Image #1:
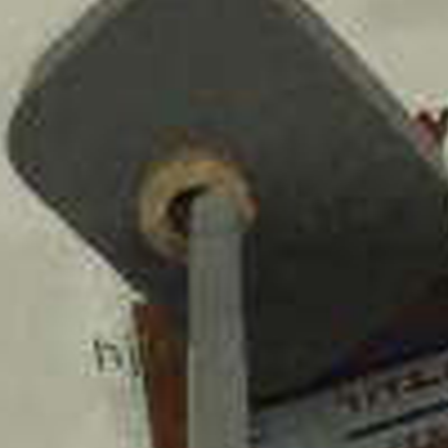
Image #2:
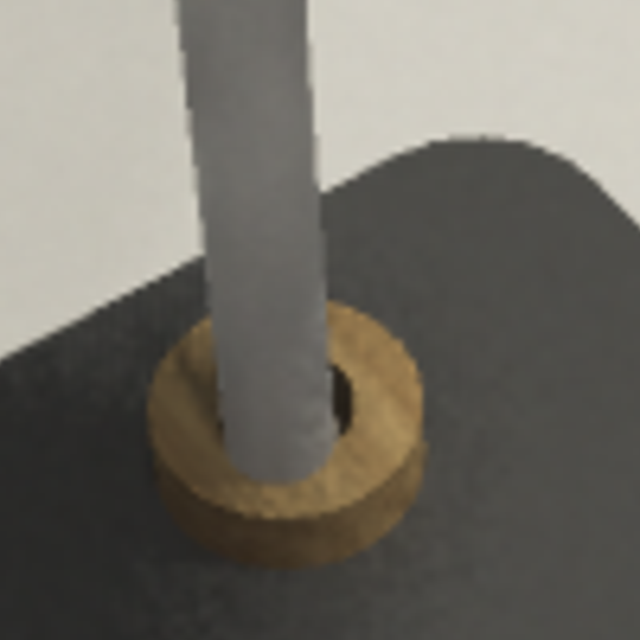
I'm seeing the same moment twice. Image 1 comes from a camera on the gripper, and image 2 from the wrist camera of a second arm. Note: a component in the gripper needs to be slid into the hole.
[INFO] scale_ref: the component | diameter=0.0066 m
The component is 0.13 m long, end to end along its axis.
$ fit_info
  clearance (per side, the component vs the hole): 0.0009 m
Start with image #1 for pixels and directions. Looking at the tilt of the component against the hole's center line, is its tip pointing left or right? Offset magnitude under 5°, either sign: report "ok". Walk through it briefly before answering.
Tip at (214, 212)
50 mm back along its center line: (217, 362)
If it were straight, that would be at (212, 359)
The difference has a component of 5.1 px right
At about 8.55 px/mm, that's 5.1 / 8.55 = 0.6 mm
Its rear end leans asin(0.6 / 50) = 1° that way, so its tip points left
Answer: ok
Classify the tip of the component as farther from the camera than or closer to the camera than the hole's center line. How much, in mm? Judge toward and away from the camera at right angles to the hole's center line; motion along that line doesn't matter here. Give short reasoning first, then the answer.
Image #1: tip at (214, 212), hole at (195, 212)
Image #2: tip at (280, 439), hole at (285, 404)
Let g be the gap along the axis, d the offset away from image #1's camera, and s the offset to the right in image #1
s ≈ 2.7 mm
In image #1 it looks -0.2 mm out along the axis: 0.35 g + 0.94 d - 0.02 s = -0.2
In image #2 it looks -2.0 mm out along the axis: 0.6 g + 0.21 d - 0.77 s = -2.0
Solving: g = 0.2 mm, d = -0.2 mm
Answer: closer, 0.2 mm
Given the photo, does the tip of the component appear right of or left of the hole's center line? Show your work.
Tip at (214, 212), hole at (195, 212)
Gap along the axis ≈ 0.2 mm
Pushed straight in, it lands at (214, 211)
Its miss has a component of 18.8 px right
Scale that way ≈ 6.93 px/mm
Offset = 18.8 / 6.93 = 2.7 mm
Answer: right
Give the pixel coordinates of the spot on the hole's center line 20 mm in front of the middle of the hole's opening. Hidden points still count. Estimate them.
(193, 264)
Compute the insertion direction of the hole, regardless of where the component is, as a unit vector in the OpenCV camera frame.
[0.00, -0.57, 0.82]
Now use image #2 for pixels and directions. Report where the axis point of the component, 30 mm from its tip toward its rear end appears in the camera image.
(250, 105)
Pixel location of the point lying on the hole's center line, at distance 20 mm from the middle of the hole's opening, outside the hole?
(270, 187)
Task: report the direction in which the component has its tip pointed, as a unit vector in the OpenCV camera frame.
[0.01, 0.61, 0.79]
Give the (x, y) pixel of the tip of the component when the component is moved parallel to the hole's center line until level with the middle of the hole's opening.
(280, 440)
